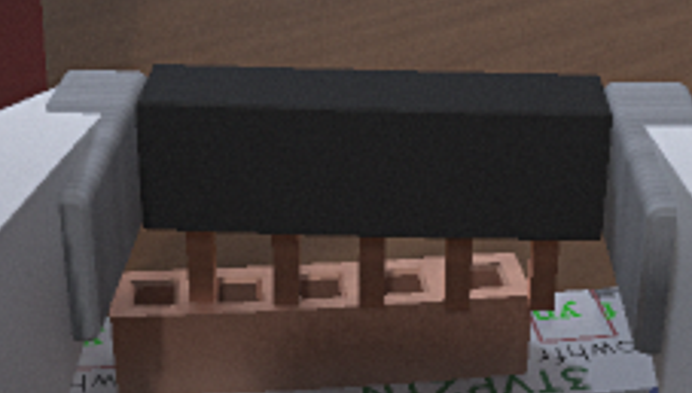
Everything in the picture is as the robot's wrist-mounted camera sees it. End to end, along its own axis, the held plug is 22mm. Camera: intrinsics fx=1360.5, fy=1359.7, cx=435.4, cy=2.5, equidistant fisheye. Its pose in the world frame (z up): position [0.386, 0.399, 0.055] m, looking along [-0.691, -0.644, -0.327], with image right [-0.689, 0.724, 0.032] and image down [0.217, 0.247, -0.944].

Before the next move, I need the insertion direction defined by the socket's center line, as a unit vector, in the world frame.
[0.00, 0.00, -1.00]
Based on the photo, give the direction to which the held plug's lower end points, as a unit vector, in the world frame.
[0.00, 0.00, -1.00]
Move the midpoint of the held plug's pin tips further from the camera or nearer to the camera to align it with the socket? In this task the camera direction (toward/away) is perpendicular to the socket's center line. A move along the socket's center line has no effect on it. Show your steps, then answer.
Lower end at (371, 301), socket at (320, 285)
Gap along the axis ≈ 0.2 mm
Pushed straight in, it lands at (371, 302)
Its miss has a component of 17.2 px nearer to the camera
Scale that way ≈ 5.41 px/mm
Offset = 17.2 / 5.41 = 3.2 mm
=> further
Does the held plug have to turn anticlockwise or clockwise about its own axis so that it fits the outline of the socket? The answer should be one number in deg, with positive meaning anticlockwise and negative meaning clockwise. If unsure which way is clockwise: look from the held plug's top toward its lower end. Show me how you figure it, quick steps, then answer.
Across its lower end, its midline runs from (191, 295) to (552, 304)
Matched to the socket, that would run from (189, 310) to (547, 289)
So it's rolled about 9° clockwise
=> 9
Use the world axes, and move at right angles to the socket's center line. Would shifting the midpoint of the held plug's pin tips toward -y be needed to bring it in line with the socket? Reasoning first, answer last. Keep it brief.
Move to the right ≈ -4.9 mm, along [-0.73, 0.68, 0.00]
Move further from the camera ≈ 3.2 mm, along [-0.68, -0.73, 0.00]
y: -4.9 × 0.68 + 3.2 × -0.73 = -5.7 mm
=> yes
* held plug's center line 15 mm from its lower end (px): (373, 159)
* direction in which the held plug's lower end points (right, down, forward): [-0.03, 0.94, 0.33]
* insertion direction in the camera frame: [-0.03, 0.94, 0.33]
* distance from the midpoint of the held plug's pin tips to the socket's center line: 5.9 mm
